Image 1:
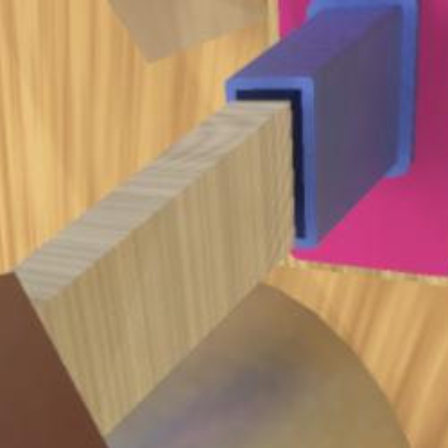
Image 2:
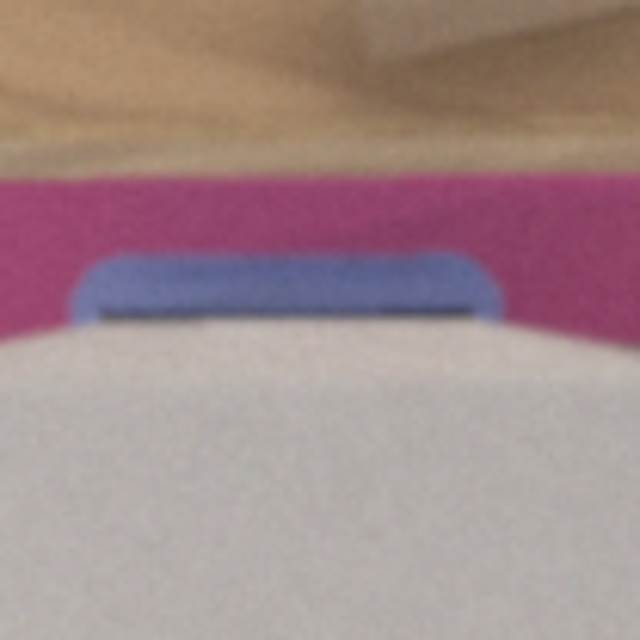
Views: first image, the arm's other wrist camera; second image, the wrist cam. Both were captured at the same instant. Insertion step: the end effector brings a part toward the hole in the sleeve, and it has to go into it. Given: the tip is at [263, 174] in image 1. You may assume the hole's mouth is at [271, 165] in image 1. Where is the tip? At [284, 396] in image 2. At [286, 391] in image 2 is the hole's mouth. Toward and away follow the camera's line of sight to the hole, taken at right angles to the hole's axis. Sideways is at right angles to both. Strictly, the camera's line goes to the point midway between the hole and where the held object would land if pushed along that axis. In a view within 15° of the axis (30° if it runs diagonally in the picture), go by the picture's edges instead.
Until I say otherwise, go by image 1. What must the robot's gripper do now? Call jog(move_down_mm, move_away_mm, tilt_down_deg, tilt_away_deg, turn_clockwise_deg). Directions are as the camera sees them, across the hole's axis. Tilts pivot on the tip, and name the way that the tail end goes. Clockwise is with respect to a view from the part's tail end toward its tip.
jog(-0.2, 0.0, 0, 0, 0)
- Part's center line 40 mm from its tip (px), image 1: [112, 308]
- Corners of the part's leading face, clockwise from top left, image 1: [230, 100], [290, 100], [295, 245], [239, 239]
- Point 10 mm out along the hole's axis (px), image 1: [238, 194]
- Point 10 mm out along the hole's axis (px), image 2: [287, 399]
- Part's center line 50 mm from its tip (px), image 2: [284, 452]
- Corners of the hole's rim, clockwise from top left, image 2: [97, 312], [474, 308], [475, 470], [99, 474]
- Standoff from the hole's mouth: 3 mm
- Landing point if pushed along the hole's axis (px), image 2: [284, 394]
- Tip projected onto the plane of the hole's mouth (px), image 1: [272, 167]
